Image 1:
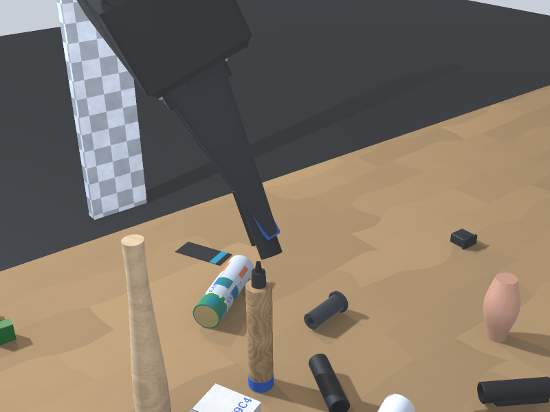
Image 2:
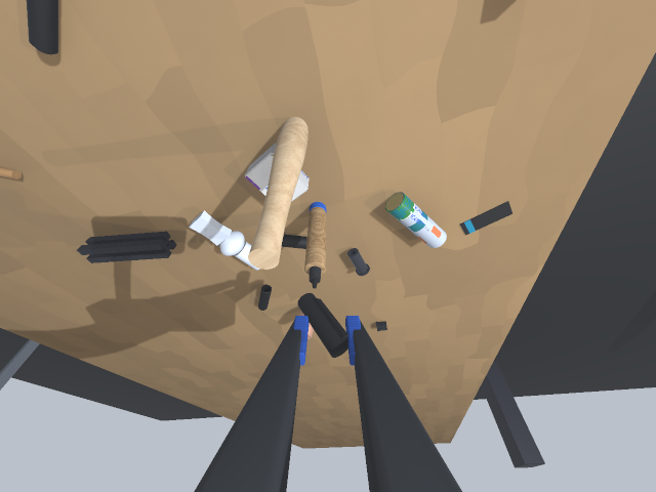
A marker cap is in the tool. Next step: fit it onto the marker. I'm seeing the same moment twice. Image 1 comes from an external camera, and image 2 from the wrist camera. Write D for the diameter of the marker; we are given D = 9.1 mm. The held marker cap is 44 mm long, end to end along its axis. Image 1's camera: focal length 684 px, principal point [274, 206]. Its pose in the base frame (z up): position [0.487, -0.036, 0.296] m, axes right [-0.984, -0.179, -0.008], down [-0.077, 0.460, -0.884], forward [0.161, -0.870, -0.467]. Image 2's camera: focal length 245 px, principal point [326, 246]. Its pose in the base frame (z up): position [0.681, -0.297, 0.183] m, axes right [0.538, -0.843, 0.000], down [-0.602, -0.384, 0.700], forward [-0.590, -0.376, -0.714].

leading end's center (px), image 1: [271, 255]
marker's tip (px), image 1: [258, 262]
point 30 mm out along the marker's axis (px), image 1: [257, 217]
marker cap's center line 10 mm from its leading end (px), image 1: [265, 239]
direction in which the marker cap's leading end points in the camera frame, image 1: [0.34, 0.94, 0.02]
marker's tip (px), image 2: [314, 287]
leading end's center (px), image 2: [306, 300]
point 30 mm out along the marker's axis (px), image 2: [312, 327]
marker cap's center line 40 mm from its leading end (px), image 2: [337, 344]
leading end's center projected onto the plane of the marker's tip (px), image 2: [306, 292]
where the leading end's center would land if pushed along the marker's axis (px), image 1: [271, 264]
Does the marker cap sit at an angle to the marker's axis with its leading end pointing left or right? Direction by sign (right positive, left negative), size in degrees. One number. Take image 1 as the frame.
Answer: 19
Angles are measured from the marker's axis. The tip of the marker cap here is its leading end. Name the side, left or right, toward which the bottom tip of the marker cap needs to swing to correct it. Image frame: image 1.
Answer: left
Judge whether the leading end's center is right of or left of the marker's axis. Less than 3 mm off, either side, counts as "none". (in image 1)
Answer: right
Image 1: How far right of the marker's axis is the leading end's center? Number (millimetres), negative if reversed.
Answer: 7.9
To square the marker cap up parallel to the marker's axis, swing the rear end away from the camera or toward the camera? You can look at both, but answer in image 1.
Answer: toward
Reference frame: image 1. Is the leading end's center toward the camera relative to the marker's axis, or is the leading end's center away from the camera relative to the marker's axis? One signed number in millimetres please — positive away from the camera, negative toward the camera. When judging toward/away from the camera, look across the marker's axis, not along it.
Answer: -3.3
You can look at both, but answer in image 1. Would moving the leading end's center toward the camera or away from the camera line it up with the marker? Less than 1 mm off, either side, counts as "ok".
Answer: away
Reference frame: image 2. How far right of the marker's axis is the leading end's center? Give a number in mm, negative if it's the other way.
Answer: -5.4
